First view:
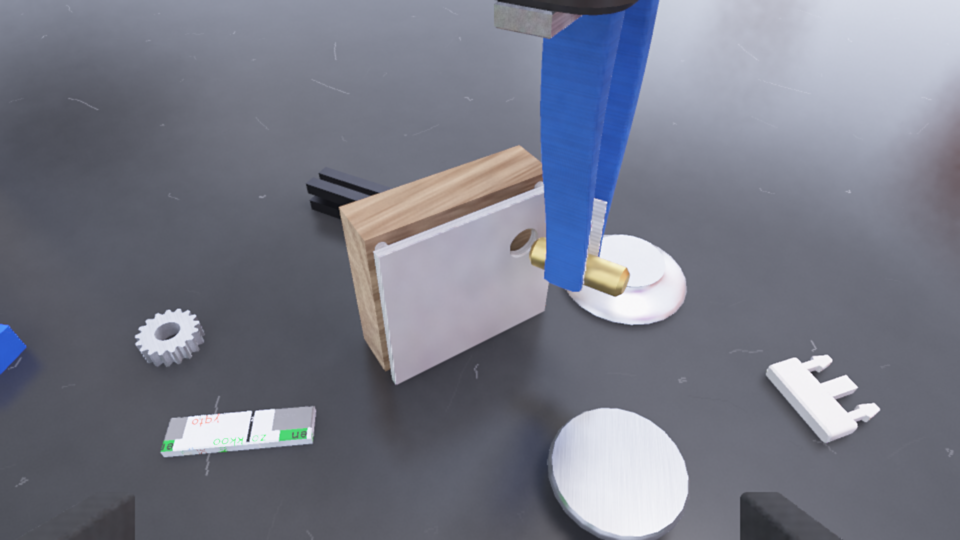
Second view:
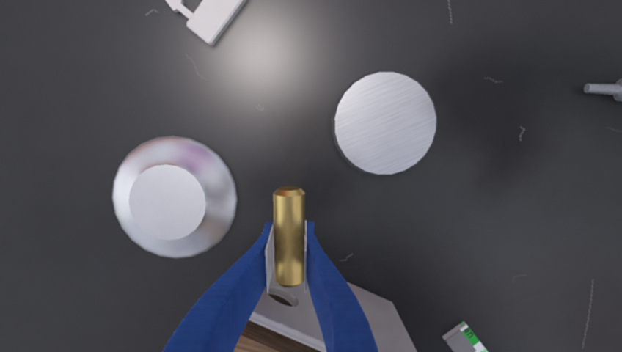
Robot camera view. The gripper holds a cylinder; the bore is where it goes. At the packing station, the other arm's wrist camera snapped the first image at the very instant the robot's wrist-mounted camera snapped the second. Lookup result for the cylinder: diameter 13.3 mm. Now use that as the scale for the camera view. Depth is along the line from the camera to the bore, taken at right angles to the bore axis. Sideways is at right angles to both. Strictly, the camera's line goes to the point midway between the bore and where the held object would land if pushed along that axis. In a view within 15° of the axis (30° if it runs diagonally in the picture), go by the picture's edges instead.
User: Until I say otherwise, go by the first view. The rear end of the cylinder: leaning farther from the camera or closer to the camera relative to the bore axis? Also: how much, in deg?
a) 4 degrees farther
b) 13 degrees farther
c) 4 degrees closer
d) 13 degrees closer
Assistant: b

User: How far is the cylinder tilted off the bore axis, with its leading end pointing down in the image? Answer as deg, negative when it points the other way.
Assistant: 22

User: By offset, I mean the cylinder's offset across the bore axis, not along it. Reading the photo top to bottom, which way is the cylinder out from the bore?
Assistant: Toward the top

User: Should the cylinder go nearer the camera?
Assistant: No

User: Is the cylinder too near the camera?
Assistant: Yes

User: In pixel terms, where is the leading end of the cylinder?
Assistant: [533, 249]

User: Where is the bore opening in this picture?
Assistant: [523, 243]

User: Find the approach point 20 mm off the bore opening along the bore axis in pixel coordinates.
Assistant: [551, 269]

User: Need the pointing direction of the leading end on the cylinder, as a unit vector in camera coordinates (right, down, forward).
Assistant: [-0.85, -0.35, 0.40]

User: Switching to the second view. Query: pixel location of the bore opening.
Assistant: [282, 295]

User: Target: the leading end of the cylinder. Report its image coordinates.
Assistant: [290, 283]

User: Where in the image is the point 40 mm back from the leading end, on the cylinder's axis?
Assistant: [289, 193]

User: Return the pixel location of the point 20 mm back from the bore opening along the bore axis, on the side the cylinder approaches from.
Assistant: [301, 256]

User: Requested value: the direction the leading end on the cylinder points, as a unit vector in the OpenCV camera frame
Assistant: [0.00, 0.98, 0.19]

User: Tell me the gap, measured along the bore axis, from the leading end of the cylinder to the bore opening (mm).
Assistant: 8 mm

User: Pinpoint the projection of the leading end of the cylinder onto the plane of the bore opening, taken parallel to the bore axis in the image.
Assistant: [282, 298]

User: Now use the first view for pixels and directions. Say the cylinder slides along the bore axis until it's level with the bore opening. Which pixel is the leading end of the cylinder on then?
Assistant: [523, 239]

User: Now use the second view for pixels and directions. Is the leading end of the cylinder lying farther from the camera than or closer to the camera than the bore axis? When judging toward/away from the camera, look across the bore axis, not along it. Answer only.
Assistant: Closer

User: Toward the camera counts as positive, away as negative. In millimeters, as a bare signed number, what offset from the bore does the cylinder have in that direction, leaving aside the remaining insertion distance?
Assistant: 2
